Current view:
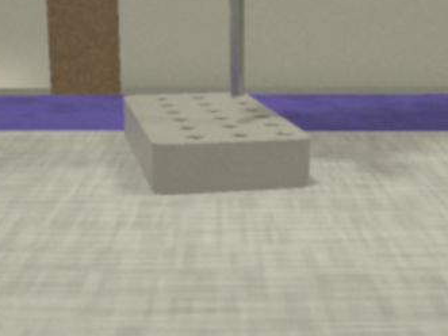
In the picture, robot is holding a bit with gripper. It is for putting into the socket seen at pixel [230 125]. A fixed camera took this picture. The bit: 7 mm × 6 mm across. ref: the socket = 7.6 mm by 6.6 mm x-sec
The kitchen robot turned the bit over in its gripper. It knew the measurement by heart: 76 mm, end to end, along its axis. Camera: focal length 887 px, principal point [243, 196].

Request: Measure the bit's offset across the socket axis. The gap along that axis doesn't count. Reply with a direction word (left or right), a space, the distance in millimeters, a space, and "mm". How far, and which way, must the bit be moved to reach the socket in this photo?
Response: left 3.0 mm
